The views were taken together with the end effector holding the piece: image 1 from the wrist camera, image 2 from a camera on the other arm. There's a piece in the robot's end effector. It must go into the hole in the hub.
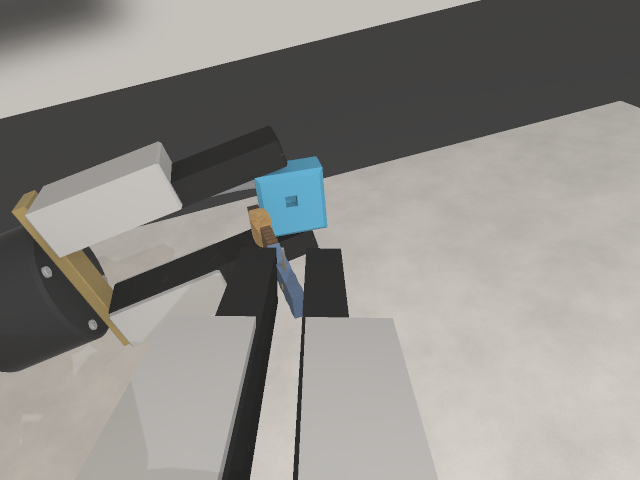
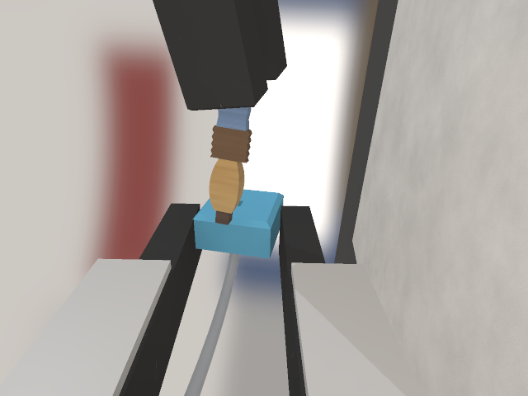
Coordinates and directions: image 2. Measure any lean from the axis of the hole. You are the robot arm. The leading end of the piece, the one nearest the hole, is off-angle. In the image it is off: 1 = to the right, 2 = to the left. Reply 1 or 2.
2
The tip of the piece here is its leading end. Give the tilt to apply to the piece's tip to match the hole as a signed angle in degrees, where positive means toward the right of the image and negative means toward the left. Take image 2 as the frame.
+7°
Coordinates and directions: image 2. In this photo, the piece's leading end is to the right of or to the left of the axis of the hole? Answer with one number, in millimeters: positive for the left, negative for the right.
5.2
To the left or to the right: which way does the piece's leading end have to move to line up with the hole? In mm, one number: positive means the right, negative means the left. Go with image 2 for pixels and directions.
5.2
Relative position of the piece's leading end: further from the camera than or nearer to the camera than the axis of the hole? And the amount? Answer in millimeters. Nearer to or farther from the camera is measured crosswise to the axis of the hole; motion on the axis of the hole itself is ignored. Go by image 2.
nearer, 17.6 mm
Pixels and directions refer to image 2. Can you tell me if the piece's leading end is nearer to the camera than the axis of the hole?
yes
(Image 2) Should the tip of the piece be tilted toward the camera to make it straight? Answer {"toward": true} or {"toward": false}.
{"toward": false}
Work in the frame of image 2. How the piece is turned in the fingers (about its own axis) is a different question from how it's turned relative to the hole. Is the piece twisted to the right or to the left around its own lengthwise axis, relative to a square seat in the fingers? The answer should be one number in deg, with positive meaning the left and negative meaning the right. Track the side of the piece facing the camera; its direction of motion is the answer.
-5
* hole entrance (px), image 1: (291, 201)
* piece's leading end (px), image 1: (253, 210)
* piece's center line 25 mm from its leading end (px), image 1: (267, 239)
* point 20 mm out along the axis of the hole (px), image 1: (298, 221)
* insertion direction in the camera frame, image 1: [-0.21, -0.53, 0.82]
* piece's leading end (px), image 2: (223, 221)
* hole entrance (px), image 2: (235, 202)
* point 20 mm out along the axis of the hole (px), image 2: (234, 158)
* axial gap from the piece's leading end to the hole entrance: 0.7 mm
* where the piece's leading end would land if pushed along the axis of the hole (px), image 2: (223, 223)
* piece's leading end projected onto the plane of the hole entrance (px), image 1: (253, 209)
